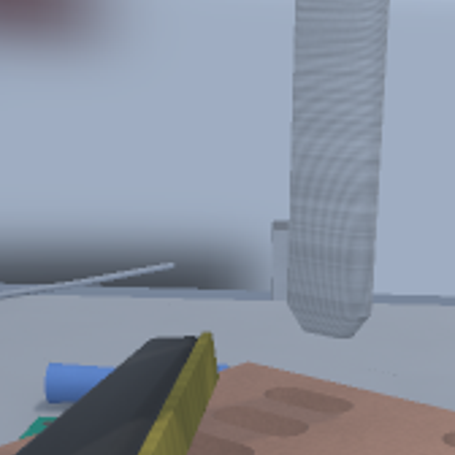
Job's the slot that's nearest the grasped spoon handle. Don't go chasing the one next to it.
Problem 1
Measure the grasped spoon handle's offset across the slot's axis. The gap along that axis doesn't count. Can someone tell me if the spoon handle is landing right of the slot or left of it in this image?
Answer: It's landing right of it.
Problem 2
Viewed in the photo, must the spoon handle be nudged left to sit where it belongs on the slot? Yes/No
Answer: Yes
